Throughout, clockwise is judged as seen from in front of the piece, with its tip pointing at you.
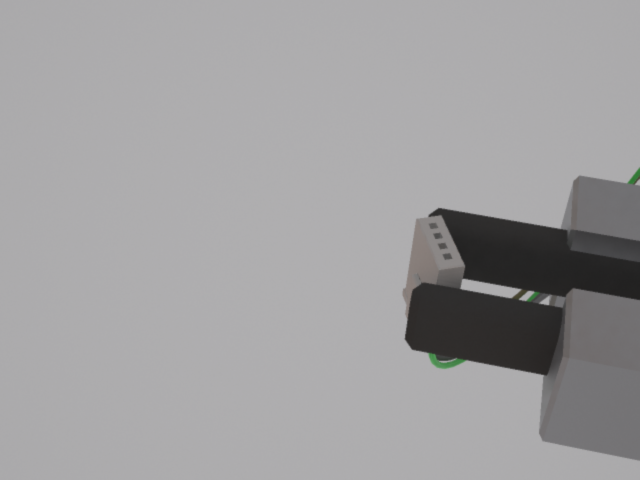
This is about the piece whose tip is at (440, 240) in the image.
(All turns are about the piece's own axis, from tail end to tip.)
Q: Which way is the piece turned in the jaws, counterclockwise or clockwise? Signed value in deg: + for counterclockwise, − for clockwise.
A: 26
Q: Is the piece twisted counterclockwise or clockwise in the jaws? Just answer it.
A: Counterclockwise
